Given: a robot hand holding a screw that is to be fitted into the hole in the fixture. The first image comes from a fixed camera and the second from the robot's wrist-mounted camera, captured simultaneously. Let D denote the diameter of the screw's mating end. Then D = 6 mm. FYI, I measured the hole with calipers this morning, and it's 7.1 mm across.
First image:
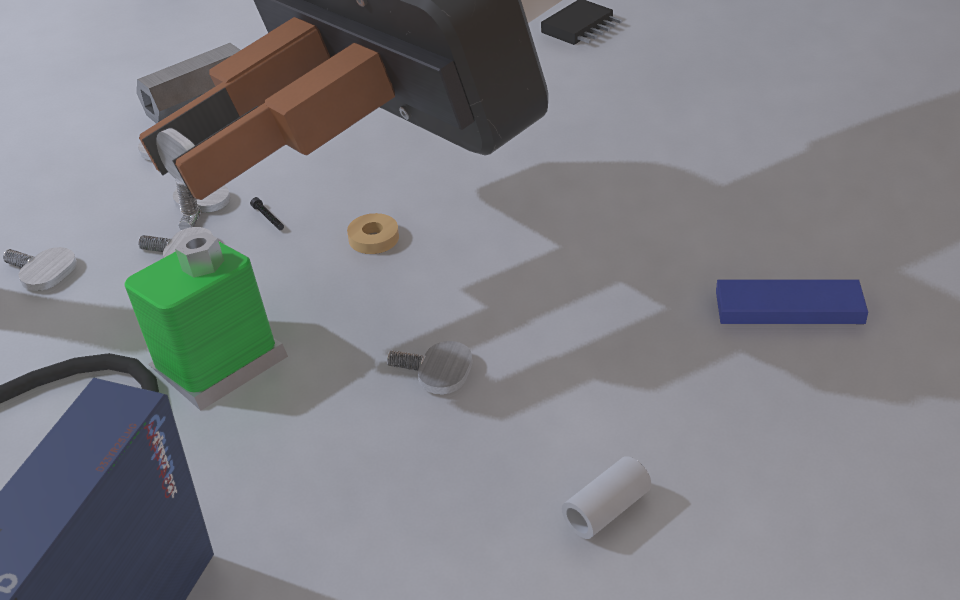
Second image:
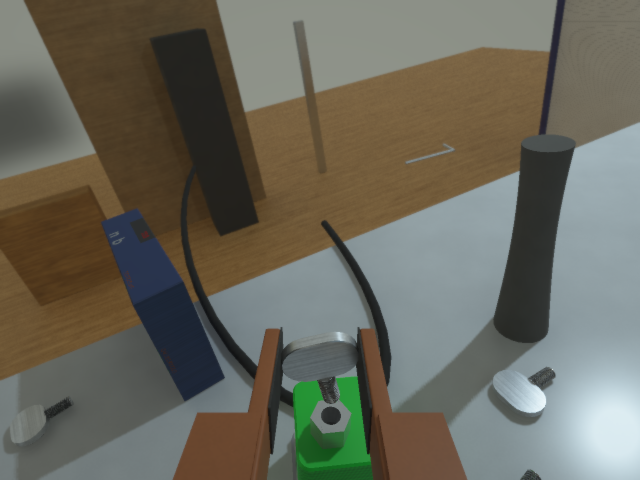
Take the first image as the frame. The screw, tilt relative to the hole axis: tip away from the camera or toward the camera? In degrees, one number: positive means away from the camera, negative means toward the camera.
9
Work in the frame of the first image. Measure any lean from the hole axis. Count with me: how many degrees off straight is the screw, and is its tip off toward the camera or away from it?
9 degrees, away from the camera.
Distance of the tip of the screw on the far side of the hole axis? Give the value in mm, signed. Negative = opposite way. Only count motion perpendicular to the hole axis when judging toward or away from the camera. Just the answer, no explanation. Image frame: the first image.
0
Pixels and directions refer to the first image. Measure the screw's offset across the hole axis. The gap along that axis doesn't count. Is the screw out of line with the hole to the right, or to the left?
right
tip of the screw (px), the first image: [189, 211]
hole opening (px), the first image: [196, 243]
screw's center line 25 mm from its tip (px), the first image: [180, 147]
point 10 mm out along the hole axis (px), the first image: [187, 218]
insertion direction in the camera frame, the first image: [0.15, 0.82, 0.55]
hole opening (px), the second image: [330, 415]
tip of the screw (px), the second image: [331, 396]
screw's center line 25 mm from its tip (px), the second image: [317, 349]
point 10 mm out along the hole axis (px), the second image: [331, 397]
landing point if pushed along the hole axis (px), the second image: [331, 418]
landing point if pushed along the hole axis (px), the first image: [199, 241]
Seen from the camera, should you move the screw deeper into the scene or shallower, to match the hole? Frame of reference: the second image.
Deeper
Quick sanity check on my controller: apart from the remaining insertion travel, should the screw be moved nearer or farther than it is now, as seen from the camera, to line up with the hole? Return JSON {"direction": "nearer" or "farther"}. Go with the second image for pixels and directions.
{"direction": "farther"}
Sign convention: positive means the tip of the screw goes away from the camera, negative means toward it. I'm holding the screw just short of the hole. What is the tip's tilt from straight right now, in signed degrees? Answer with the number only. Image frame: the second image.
5
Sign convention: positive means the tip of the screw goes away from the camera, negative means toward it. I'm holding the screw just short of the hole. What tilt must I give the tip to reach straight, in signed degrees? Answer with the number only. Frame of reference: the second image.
-5
